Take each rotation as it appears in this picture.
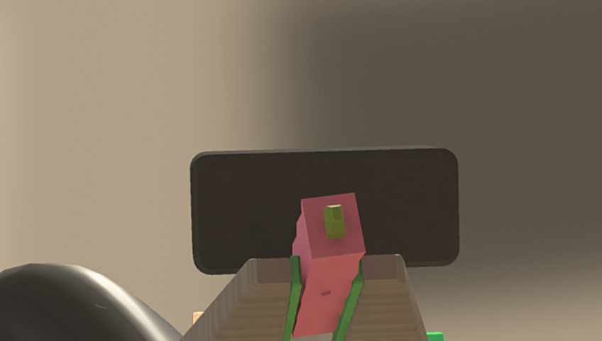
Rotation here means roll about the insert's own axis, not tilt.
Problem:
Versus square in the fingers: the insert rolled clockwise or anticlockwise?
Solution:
Anticlockwise
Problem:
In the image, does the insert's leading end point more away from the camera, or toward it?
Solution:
Toward
